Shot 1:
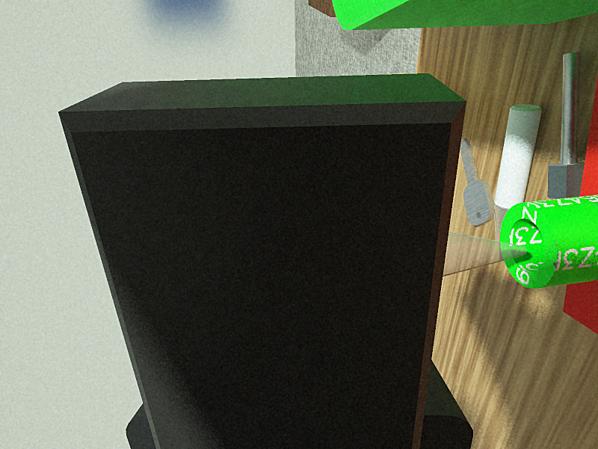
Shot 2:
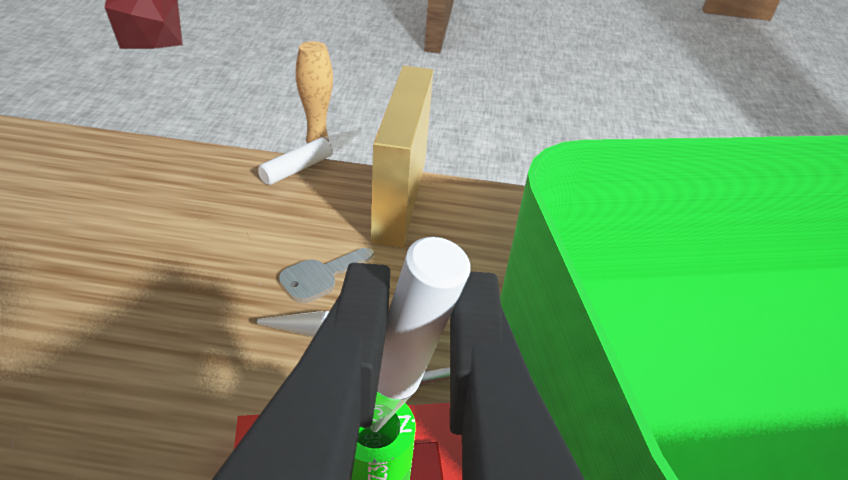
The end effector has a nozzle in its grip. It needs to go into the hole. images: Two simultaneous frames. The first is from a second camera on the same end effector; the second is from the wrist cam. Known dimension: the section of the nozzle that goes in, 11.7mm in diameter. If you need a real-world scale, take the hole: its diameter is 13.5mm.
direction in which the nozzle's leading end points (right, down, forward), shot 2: [-0.22, 0.65, 0.72]
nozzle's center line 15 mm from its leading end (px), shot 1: (472, 252)
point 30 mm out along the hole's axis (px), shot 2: (378, 355)
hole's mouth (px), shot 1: (525, 245)
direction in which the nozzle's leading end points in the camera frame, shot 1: [0.95, -0.01, 0.32]
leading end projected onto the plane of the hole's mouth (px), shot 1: (531, 249)
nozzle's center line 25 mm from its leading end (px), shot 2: (392, 381)
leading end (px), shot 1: (523, 250)
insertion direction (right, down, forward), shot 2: [-0.07, 0.75, 0.66]
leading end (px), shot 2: (374, 427)
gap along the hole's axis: 2.2 mm
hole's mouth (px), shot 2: (375, 425)

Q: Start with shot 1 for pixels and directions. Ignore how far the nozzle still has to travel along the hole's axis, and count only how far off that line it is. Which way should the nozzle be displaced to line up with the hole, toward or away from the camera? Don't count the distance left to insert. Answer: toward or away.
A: away
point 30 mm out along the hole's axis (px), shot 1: (412, 259)

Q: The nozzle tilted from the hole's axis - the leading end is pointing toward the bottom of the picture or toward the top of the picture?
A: down

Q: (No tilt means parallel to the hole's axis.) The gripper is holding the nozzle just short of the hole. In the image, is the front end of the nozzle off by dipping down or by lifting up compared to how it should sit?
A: down

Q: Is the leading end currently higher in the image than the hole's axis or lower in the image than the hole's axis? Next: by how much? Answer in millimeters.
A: 1.2 mm lower

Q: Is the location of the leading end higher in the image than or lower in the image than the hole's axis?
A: lower

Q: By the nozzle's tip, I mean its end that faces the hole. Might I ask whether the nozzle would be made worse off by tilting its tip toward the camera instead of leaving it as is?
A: No
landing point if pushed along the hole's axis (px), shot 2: (374, 432)

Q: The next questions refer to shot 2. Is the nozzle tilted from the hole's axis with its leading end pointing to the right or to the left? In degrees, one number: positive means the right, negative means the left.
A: -9

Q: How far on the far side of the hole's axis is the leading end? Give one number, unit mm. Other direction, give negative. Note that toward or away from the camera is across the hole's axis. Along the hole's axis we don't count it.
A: -2.0

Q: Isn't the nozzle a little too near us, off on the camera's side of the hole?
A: Yes
